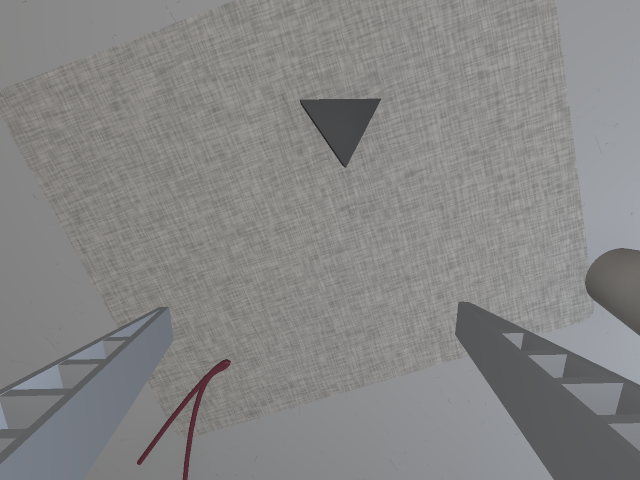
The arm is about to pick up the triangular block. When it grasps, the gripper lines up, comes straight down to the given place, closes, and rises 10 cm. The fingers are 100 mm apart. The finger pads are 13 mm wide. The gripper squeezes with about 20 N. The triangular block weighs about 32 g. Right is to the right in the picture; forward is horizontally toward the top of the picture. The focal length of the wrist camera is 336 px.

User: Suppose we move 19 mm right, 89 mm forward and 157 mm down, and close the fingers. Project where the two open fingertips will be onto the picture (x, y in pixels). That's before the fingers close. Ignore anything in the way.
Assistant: (271, 106) and (407, 105)

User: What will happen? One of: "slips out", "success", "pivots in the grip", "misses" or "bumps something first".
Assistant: success

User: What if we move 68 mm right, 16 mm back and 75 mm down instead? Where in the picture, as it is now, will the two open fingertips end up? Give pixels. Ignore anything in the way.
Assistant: (344, 283) and (515, 280)

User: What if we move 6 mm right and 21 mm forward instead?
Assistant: (181, 266) and (480, 262)

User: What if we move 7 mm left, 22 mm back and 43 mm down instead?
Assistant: (198, 320) and (402, 317)

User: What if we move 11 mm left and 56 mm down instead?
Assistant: (194, 268) and (390, 265)
